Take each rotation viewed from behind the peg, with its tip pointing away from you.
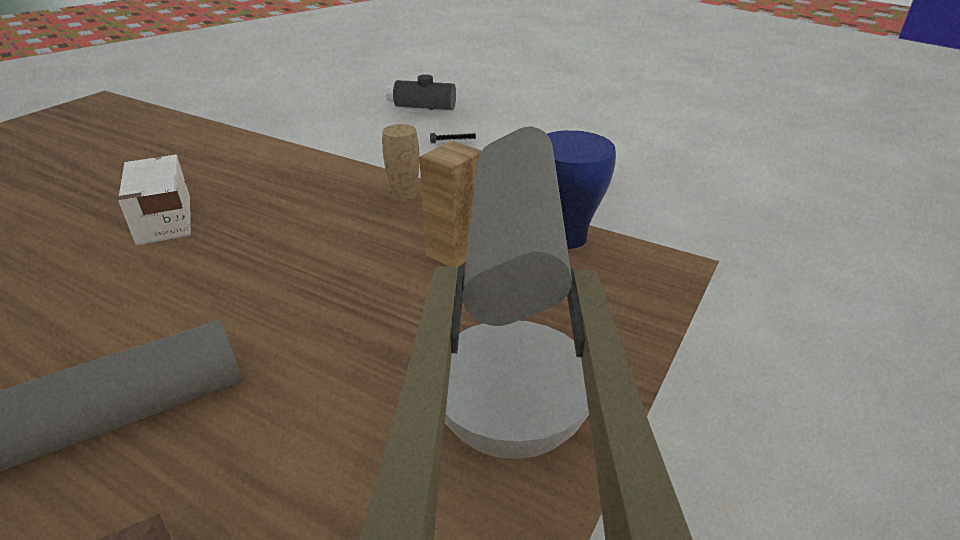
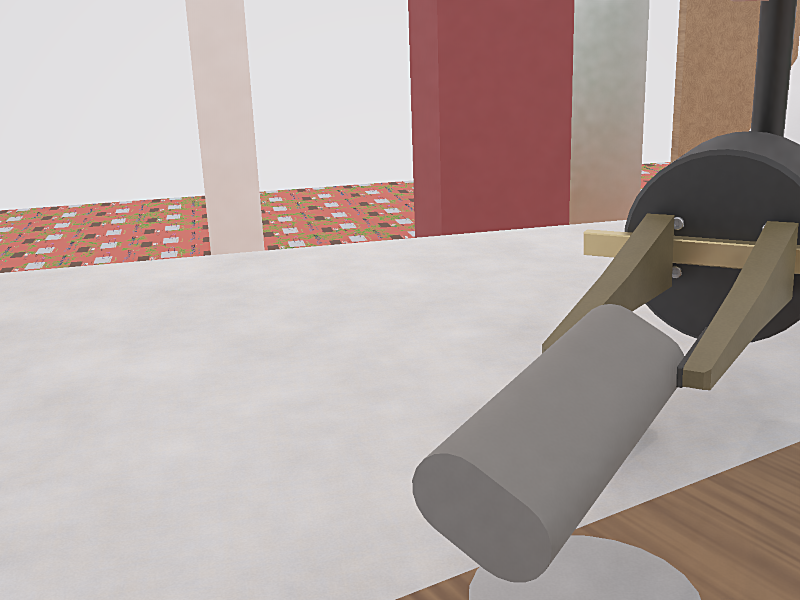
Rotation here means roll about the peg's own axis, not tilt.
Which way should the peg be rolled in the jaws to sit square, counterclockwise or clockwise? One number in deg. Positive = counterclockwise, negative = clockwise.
-29.4

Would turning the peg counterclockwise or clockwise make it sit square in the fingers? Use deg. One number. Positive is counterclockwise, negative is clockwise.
-29.4

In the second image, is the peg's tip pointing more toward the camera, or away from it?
Toward
